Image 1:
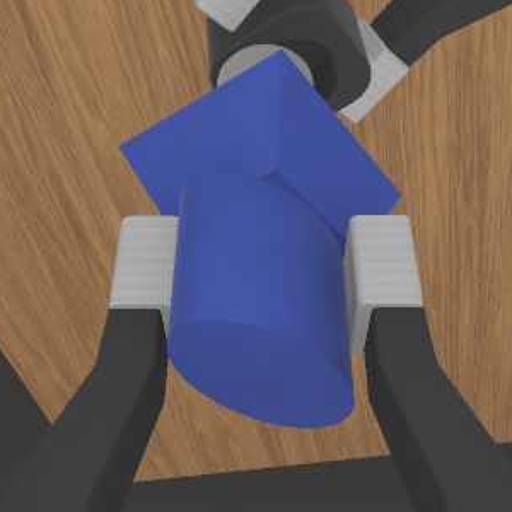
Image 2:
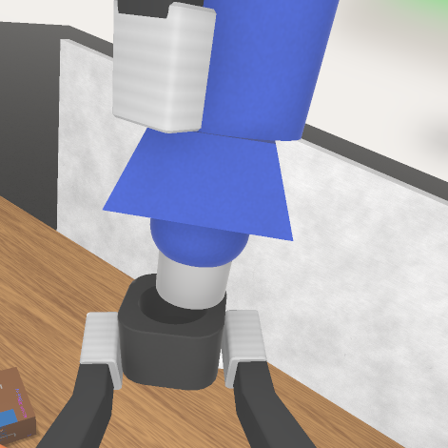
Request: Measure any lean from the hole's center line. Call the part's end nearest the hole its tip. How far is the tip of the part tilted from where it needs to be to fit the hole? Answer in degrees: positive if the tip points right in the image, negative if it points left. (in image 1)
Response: +5°
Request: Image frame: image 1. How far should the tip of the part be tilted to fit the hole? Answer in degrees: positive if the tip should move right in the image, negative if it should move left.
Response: -5°
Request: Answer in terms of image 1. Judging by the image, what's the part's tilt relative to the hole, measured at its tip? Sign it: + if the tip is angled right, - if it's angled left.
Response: 5°
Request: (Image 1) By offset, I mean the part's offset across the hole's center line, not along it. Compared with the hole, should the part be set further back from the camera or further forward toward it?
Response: Further back
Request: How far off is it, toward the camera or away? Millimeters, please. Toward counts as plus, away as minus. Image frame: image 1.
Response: +1.4 mm
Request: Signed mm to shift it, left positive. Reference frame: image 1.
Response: -5.8 mm
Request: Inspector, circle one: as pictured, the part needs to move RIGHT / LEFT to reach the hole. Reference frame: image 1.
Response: Right
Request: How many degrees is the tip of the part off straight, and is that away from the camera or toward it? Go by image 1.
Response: 2°, away from the camera
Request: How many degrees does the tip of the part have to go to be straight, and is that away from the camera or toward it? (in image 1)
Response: 2°, toward the camera
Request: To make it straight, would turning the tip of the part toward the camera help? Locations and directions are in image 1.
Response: Yes
